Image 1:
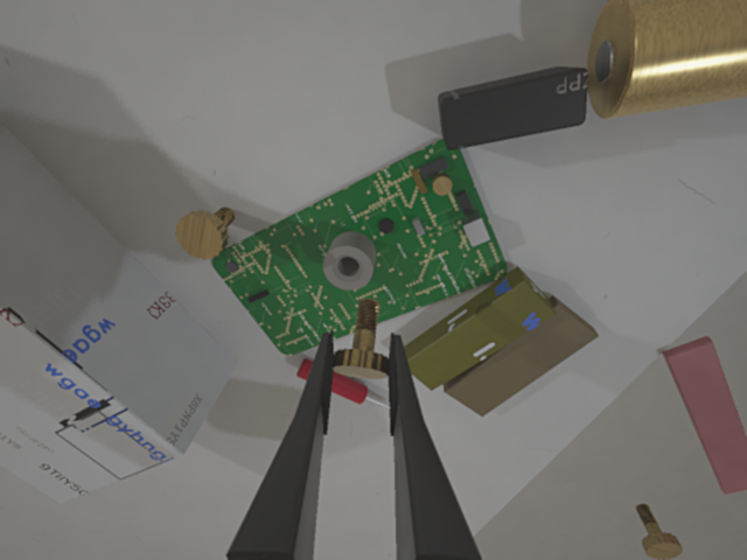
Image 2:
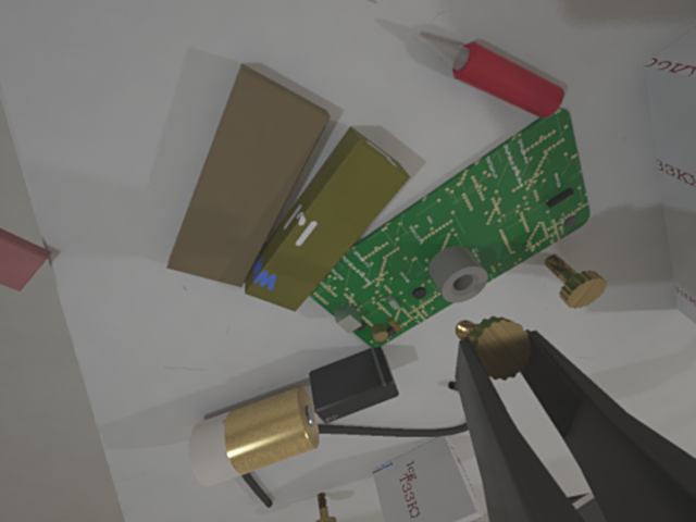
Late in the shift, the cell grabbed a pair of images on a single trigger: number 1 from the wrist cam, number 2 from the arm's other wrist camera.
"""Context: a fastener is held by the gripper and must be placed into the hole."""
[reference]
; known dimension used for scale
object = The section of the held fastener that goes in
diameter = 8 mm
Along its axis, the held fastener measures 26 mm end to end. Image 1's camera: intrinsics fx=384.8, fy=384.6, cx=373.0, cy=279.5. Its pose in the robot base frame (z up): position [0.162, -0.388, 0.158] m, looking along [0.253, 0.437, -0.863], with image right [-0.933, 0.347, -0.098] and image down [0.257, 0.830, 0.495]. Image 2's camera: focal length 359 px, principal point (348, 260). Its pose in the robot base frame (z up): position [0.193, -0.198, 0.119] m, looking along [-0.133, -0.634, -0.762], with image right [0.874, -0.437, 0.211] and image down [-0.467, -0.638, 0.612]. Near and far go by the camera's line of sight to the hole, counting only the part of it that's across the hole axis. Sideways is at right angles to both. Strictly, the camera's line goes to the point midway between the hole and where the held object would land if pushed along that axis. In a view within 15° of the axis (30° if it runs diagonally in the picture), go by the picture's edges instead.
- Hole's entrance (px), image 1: (347, 268)
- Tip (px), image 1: (369, 302)
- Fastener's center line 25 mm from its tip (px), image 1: (360, 370)
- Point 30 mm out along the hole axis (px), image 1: (334, 309)
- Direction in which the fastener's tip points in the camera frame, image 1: [0.12, -0.90, 0.42]
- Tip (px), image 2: (464, 329)
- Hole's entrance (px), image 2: (464, 285)
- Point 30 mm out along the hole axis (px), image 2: (502, 339)
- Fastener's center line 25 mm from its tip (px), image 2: (502, 349)
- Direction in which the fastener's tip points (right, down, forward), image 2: [-0.15, -0.06, 0.99]
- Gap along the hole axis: 22.8 mm
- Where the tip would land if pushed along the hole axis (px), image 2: (439, 289)
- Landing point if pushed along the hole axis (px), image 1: (375, 272)
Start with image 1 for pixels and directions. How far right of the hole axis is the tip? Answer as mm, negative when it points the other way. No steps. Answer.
11.5
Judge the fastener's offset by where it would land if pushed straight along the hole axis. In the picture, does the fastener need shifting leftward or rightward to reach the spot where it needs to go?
It needs shifting leftward.
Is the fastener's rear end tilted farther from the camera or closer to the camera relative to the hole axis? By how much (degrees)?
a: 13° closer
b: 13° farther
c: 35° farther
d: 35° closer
c
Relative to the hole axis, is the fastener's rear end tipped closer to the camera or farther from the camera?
Farther
